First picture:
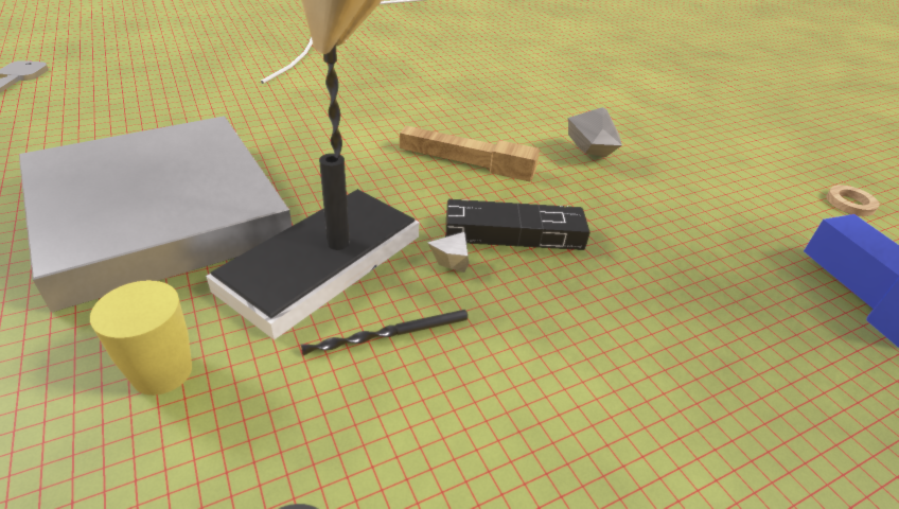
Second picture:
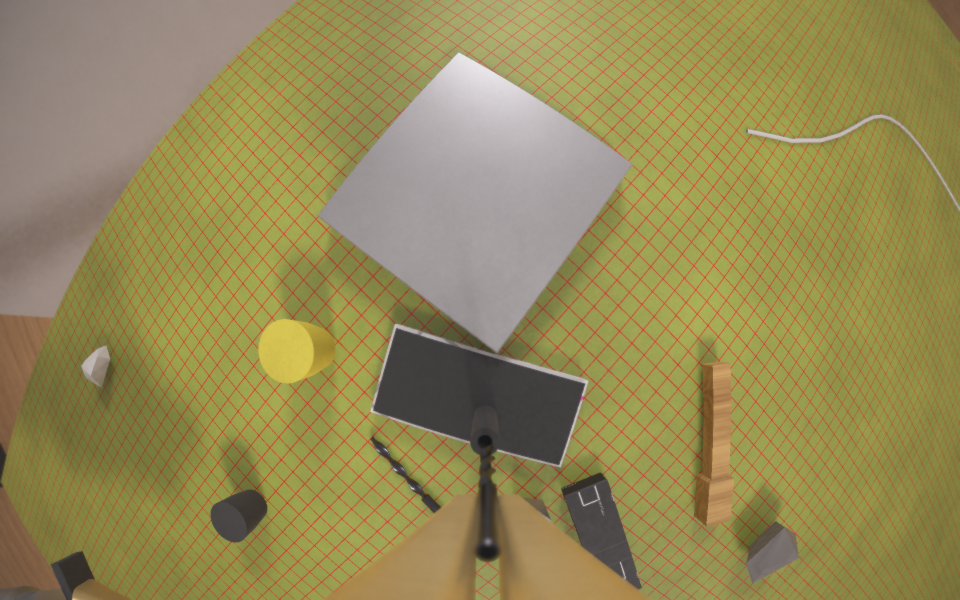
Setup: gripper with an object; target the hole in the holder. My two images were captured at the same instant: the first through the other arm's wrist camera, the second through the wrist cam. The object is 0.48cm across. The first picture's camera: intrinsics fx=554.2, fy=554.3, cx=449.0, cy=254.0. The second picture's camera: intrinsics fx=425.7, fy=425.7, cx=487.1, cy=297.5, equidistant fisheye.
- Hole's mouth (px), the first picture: [331, 159]
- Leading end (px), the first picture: [337, 154]
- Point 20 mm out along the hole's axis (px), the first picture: [328, 113]
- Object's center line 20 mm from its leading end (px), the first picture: [333, 108]
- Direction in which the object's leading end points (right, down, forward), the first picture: [-0.07, 0.77, 0.64]
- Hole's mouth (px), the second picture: [484, 442]
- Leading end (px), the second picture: [487, 449]
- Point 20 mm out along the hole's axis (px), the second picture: [484, 459]
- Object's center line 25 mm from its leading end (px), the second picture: [487, 474]
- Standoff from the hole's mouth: 2.1 mm
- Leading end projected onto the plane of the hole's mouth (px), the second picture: [487, 448]
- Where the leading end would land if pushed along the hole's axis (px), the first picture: [337, 159]
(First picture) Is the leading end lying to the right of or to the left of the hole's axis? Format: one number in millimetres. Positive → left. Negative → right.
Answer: -2.3
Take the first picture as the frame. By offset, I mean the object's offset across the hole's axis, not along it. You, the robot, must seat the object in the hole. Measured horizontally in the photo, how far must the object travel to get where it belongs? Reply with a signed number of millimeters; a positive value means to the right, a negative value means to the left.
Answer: -2.3 mm
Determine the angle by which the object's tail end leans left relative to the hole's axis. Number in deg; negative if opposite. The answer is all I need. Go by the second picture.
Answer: 0
